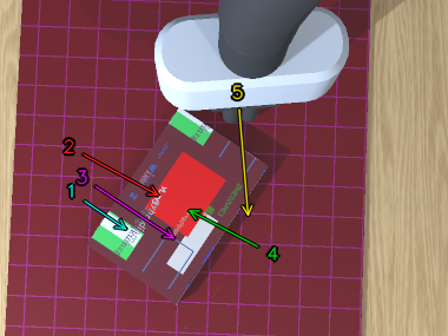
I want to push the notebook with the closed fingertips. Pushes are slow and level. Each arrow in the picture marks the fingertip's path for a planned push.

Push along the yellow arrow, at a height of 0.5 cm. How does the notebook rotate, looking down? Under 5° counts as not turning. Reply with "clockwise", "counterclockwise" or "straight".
clockwise
